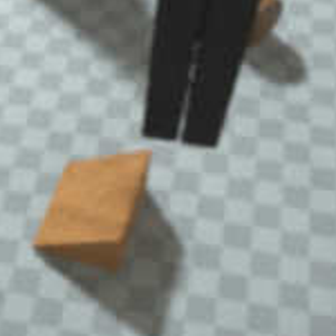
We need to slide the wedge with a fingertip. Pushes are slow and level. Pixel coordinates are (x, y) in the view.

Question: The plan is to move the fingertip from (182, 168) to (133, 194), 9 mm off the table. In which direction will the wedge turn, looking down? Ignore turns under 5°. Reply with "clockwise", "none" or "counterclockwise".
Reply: counterclockwise
